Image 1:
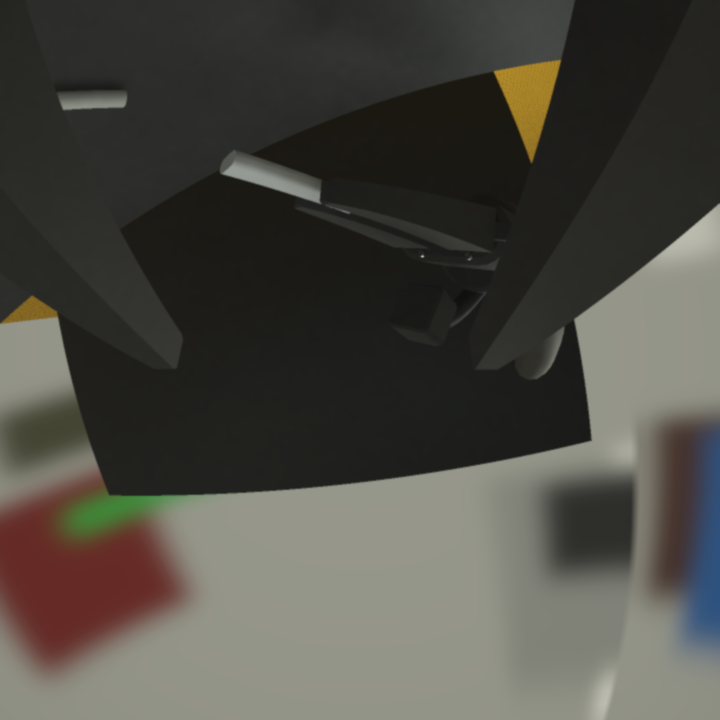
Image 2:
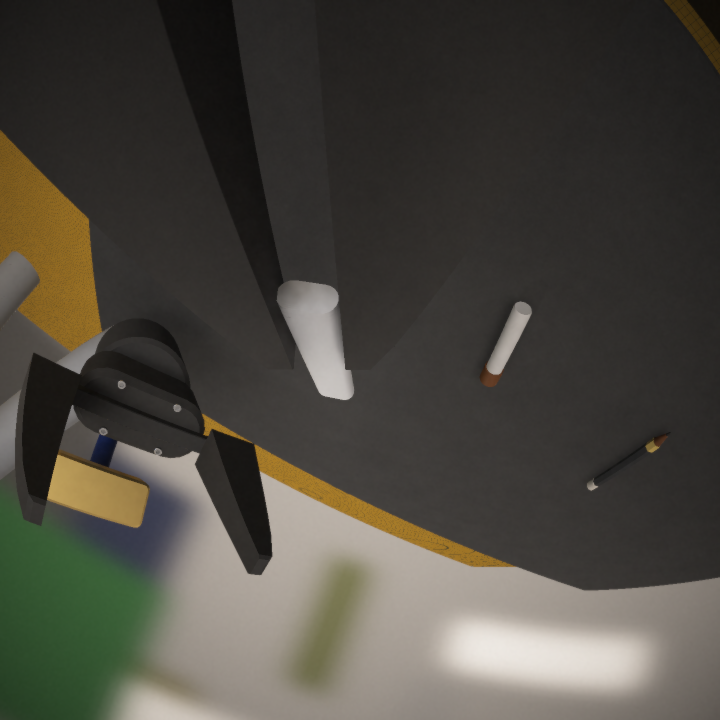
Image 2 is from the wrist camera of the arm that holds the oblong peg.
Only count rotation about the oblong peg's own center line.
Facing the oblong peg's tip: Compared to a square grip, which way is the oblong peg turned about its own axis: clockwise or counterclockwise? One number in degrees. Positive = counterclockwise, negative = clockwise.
12
